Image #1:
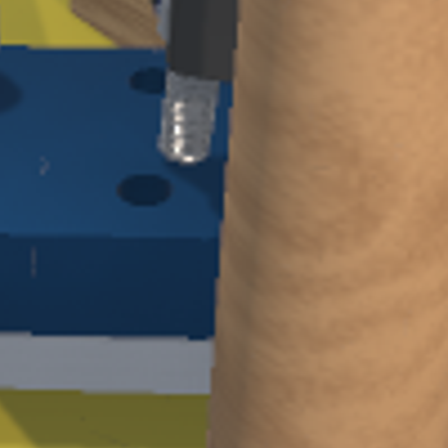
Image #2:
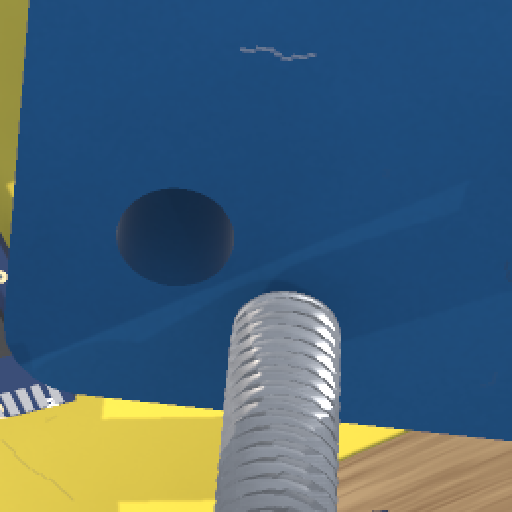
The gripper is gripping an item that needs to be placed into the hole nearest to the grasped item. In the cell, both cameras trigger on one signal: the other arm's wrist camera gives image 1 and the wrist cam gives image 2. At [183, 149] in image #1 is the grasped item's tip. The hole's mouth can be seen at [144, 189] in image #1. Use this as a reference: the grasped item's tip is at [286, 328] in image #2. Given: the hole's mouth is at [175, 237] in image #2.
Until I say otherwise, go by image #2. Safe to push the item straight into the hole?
Not yet. Tilt the item's tail end 3 degrees to the right and 6 degrees nearer to the camera, pivoting on its tip. Move the item 10 mm to the left and 8 mm nearer to the camera. Then guide it straight in.
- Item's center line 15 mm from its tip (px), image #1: [192, 85]
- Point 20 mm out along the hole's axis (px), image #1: [144, 99]
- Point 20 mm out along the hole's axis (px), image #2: [160, 391]
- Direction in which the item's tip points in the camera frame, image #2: [0.05, -0.52, 0.85]
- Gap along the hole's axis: 2 mm
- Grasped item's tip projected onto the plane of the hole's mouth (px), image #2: [286, 314]
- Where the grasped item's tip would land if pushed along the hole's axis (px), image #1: [183, 157]
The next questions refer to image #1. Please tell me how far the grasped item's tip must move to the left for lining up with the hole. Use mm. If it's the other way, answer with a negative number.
7
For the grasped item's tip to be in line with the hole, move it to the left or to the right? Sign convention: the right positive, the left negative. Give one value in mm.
-7
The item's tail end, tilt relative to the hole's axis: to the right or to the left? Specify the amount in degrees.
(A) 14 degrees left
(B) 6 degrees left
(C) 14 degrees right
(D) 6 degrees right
D
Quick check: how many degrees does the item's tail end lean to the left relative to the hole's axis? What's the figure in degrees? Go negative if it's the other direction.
-6
